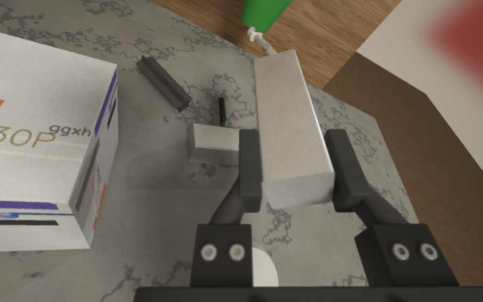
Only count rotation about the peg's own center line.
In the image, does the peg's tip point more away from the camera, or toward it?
Away

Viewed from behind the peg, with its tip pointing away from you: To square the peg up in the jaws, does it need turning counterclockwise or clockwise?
Clockwise

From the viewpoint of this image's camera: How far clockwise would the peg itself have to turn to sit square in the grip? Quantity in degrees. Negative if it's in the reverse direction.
16
